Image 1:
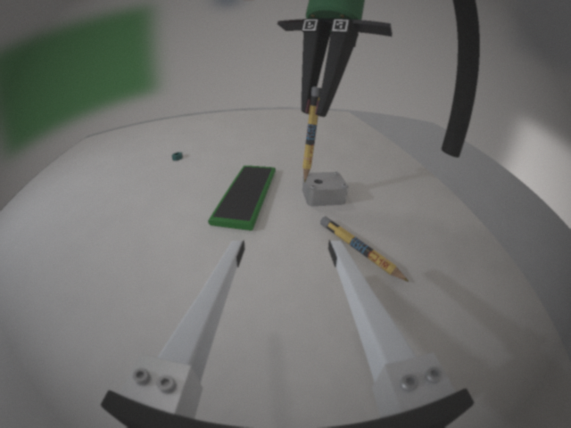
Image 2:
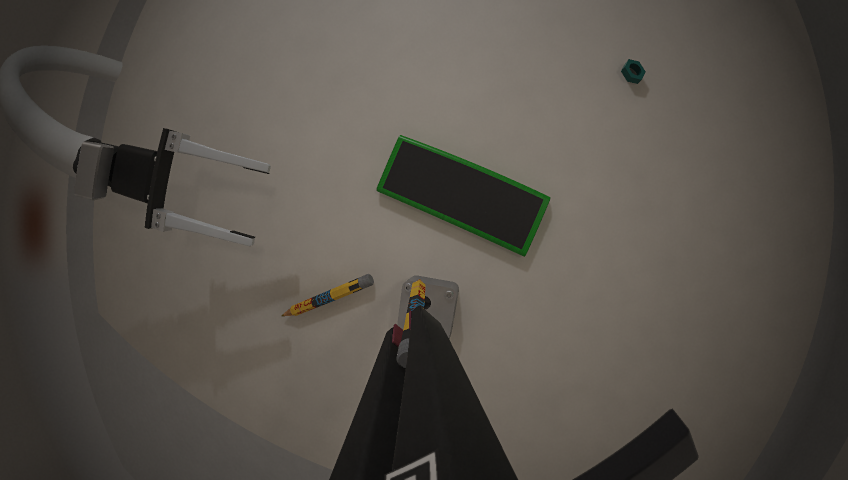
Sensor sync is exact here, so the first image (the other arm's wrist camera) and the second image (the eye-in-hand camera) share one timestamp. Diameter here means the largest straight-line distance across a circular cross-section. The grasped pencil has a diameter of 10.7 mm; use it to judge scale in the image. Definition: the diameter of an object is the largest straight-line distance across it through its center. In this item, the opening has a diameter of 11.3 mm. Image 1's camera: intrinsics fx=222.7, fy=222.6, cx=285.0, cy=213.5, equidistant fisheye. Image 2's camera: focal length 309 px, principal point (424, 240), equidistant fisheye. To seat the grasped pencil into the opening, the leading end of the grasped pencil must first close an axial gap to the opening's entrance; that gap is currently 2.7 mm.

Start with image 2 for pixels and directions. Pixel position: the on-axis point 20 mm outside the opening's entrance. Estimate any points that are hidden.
(418, 310)
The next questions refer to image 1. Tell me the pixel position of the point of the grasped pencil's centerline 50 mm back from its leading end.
(310, 140)
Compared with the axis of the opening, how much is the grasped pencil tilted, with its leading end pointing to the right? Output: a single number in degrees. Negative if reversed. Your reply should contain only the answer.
-2.7
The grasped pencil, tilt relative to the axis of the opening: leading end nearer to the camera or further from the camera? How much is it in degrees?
Nearer, 11.8 degrees
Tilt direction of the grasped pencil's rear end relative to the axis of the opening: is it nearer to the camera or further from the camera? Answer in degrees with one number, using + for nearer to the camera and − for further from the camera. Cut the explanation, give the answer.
-11.8
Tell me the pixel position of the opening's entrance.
(318, 181)
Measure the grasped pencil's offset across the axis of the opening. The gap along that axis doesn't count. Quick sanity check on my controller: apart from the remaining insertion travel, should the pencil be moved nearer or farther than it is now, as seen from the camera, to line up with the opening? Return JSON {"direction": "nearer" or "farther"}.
{"direction": "farther"}
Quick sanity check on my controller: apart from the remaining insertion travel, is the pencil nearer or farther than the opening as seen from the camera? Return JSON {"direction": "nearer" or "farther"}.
{"direction": "nearer"}
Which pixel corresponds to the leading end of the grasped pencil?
(304, 182)
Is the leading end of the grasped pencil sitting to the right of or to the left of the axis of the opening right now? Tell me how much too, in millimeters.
Left, 16.2 mm
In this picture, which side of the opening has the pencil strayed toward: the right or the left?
It has strayed toward the left.
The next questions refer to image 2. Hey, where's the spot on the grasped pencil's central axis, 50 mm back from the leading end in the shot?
(416, 305)
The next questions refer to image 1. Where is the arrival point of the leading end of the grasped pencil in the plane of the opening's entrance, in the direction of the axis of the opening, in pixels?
(304, 184)
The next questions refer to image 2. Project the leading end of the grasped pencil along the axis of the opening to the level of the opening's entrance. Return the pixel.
(420, 278)
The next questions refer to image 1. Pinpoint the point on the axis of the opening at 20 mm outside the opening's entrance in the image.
(320, 166)
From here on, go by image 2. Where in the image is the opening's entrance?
(423, 302)
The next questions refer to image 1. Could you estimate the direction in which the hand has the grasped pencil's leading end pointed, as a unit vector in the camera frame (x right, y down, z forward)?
[-0.10, 0.89, 0.45]
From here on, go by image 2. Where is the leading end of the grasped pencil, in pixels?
(419, 279)
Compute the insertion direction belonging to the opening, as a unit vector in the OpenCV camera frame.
[0.20, -0.06, 0.98]
